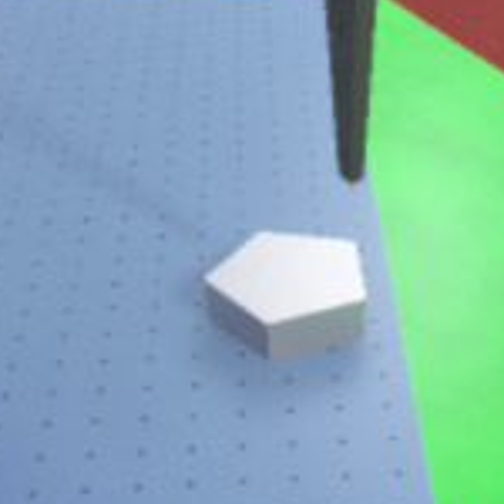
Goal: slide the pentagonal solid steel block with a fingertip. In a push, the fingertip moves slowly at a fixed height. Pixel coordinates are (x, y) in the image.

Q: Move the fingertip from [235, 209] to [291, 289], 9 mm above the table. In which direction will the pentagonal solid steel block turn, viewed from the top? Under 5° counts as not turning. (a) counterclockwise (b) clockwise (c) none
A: c

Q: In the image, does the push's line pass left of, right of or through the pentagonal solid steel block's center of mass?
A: Through it

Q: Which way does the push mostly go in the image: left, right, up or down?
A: down
